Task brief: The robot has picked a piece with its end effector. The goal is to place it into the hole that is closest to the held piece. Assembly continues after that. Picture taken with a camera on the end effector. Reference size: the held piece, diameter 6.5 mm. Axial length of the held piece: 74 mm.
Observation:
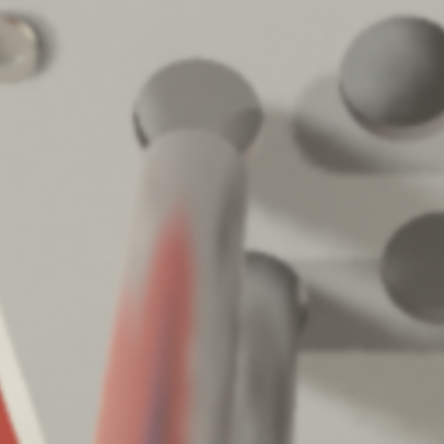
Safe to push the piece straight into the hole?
Yes. It's lined up and straight, so guide it straight in.
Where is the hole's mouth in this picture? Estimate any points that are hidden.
[198, 121]
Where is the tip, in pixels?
[191, 182]
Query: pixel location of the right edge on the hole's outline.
[263, 130]
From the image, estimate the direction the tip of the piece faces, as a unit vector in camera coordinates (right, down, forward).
[-0.01, -0.62, 0.79]
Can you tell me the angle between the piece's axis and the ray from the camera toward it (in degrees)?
25°
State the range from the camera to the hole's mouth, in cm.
14.1 cm
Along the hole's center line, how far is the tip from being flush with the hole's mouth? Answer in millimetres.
8 mm
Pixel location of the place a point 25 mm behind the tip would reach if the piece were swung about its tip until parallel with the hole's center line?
[166, 404]
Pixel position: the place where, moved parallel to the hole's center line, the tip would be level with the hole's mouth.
[198, 124]
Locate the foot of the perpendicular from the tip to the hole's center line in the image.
[192, 179]
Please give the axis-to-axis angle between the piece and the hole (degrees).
0°
